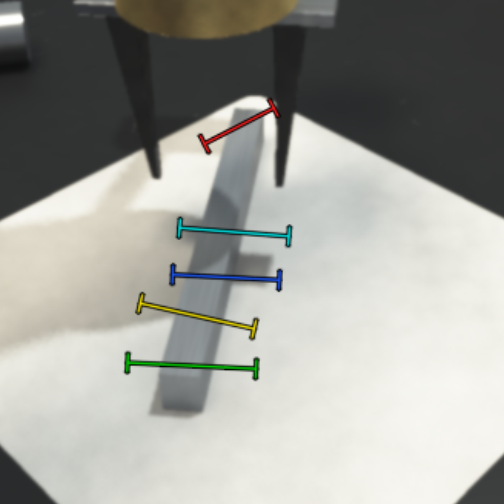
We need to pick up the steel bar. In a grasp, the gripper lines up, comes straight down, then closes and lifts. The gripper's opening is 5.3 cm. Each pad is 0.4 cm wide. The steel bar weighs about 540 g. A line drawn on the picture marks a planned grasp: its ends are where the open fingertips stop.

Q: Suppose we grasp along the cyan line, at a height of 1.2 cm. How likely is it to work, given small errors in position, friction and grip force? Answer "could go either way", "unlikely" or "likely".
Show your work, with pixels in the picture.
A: Open fingertips: (179, 227) and (288, 236)
Way in: clear.
The fingers overlap it by 0.9 cm from their tips.
Width at the pads: 1.6 cm
Once gripped, the pads press on it head-on.
Weight: about 540 g
Center of mass: (221, 235), 0.1 cm horizontally from the middle of where it's gripped
The pads can hold that.
Answer: likely
